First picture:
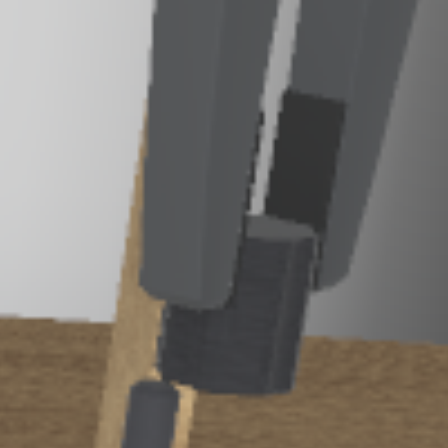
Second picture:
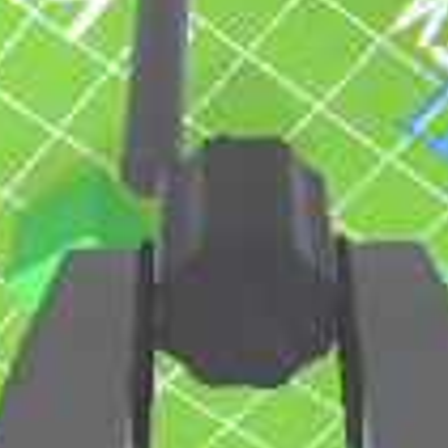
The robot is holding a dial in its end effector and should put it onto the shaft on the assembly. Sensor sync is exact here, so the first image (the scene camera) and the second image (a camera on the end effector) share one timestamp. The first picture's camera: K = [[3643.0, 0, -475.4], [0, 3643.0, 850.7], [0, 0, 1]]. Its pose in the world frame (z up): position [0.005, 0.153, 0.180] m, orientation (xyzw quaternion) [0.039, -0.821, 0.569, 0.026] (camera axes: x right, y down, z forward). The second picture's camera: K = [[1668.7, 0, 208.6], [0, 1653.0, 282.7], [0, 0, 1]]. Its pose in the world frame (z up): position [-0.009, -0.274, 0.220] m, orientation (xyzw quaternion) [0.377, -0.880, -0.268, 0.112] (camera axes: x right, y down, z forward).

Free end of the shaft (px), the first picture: x=156, y=383
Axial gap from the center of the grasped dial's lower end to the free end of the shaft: 0.1 mm
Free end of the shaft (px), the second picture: x=150, y=176
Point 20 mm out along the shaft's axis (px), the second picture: x=140, y=310
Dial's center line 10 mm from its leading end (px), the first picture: x=237, y=286
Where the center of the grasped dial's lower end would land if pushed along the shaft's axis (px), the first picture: x=222, y=381
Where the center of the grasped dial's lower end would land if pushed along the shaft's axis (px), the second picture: x=242, y=205
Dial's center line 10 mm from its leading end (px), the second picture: x=244, y=270
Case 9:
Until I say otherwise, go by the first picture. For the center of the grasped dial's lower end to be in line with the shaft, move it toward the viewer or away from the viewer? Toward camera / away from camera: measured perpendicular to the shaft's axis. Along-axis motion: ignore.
Toward
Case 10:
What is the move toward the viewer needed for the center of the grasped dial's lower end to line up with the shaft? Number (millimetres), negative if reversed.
4.9
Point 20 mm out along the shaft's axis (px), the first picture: x=185, y=192
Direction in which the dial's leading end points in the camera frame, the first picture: [-0.09, 0.93, 0.35]
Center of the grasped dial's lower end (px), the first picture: x=223, y=380
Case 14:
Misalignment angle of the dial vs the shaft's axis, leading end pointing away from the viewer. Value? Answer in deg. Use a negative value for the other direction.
0
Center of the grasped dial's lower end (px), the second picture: x=242, y=206
